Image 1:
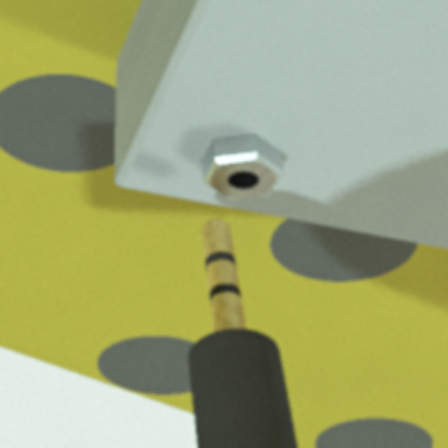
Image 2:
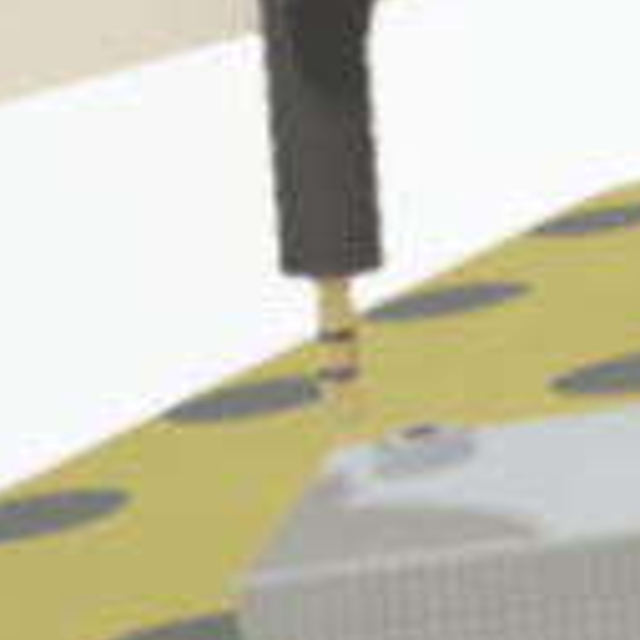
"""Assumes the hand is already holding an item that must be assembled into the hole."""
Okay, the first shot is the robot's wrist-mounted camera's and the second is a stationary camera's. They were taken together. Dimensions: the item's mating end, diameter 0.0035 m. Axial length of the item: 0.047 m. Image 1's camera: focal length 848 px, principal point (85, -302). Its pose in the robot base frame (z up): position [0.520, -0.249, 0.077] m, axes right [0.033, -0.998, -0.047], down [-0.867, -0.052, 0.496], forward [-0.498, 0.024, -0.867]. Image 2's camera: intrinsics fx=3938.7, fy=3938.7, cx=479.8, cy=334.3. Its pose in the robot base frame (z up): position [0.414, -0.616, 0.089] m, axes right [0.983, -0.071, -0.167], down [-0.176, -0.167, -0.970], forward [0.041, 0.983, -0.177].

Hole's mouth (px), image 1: (243, 179)
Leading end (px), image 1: (215, 225)
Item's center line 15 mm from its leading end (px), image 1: (235, 367)
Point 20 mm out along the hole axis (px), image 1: (267, 384)
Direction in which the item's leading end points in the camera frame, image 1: [0.00, -0.41, 0.91]
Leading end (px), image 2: (343, 420)
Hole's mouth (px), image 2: (420, 431)
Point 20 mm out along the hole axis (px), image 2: (383, 215)
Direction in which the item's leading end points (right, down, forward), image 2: [0.06, 0.97, 0.21]
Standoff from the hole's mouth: 0.17 cm
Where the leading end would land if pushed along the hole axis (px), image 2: (346, 439)
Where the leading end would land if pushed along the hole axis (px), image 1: (213, 210)
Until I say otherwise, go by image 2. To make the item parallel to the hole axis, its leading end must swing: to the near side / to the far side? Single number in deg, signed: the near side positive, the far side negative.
2
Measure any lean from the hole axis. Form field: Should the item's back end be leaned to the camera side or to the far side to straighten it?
The back end should be leaned 2° to the far side.
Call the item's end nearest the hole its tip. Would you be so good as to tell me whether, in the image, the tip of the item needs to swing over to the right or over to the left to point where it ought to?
It needs to swing 6° over to the right.
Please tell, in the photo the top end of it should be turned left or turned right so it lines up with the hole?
left
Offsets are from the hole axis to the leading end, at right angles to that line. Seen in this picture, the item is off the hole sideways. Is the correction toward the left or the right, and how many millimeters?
Toward the right, 6.8 mm
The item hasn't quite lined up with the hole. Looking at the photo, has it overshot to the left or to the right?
It has overshot to the left.
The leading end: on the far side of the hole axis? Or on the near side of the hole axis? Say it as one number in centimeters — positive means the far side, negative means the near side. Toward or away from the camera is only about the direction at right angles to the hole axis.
0.26
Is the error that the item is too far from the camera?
Yes
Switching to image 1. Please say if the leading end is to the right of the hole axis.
No
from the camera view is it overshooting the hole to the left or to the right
to the left
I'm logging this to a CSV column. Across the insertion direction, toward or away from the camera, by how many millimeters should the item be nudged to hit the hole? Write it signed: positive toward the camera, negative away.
6.2
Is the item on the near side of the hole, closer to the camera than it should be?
No
